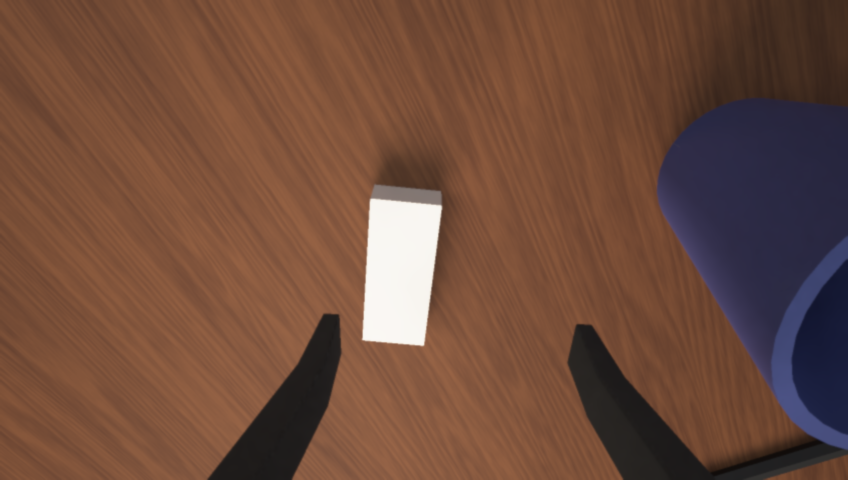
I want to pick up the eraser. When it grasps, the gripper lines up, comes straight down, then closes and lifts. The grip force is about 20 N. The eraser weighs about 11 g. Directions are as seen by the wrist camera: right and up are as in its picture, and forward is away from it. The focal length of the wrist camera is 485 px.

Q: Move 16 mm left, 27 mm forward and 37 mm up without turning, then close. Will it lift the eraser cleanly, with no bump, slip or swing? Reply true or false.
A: true
